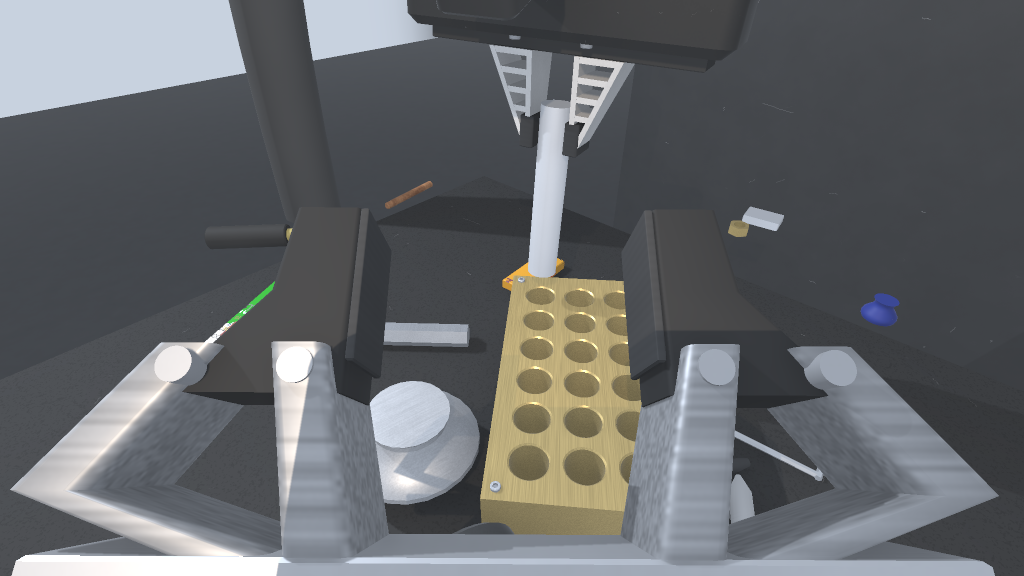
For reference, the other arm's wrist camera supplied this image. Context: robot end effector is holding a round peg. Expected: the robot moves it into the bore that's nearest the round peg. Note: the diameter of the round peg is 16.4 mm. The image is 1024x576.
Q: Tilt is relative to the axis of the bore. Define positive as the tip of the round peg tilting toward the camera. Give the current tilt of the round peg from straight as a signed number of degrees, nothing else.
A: 3
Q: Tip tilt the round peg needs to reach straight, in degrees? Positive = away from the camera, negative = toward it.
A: +3°
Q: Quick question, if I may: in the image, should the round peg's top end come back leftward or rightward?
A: It should come back 2° leftward.
